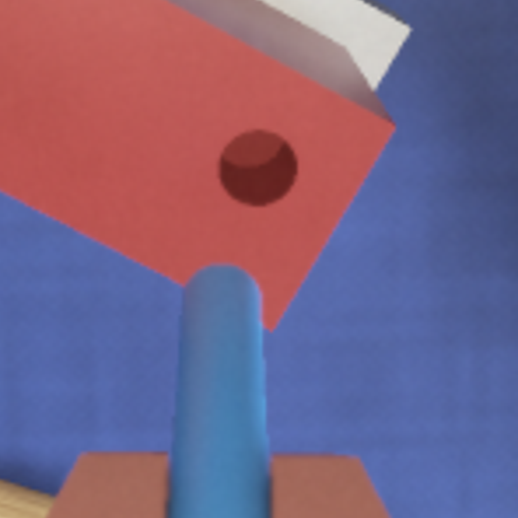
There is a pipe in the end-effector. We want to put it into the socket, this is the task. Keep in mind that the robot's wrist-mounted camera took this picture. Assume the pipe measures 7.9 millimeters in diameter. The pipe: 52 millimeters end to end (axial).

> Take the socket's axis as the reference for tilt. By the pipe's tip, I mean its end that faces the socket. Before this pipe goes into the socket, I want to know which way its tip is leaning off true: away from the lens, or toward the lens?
Toward the lens

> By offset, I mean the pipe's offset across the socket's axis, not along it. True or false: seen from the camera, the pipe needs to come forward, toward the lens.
True

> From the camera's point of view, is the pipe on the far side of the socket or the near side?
The far side

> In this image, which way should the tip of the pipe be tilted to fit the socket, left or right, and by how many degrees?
Left, 3.8 degrees

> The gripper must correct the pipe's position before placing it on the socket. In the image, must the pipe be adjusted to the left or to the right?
To the right

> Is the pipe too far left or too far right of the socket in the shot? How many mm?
Left, 6.4 mm

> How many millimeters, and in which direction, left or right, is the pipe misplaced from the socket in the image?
6.4 mm, left
